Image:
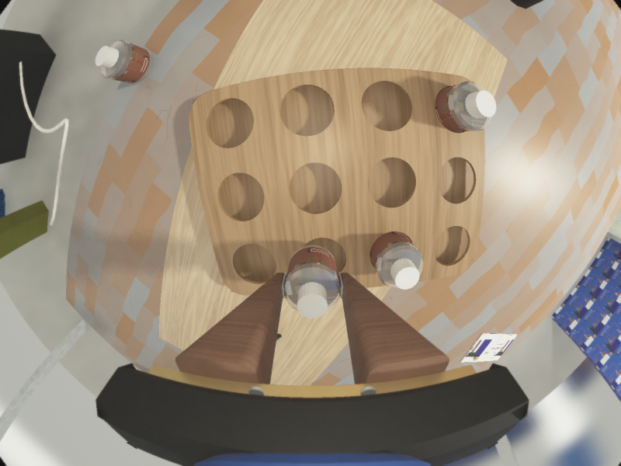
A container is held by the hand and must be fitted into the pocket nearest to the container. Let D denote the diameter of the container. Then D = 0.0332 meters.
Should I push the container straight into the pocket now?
Not yet. Shift the container 7.4 mm right. Then guide it straight in.
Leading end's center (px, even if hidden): (312, 265)
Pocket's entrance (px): (322, 259)
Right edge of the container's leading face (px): (332, 265)
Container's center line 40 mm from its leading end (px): (312, 296)
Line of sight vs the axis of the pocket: 27°
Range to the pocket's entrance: 17.8 cm
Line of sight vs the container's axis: 27°
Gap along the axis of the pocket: 8.1 mm
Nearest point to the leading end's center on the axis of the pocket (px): (322, 264)
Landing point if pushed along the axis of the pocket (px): (312, 260)
